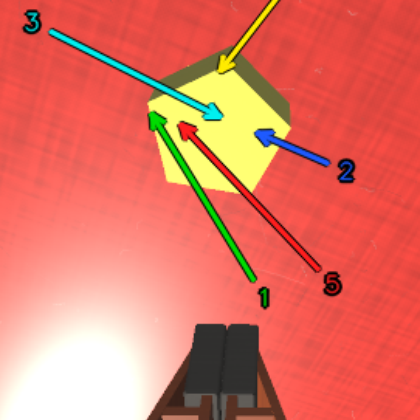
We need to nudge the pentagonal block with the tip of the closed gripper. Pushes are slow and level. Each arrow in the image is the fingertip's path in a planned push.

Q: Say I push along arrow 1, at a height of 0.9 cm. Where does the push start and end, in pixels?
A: From (253, 279) to (152, 114)

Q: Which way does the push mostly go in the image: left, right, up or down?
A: up

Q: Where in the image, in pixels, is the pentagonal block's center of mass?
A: (219, 123)

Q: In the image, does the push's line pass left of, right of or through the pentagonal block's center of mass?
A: Left of it

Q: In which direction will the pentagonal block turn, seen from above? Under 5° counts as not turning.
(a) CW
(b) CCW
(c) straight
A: a
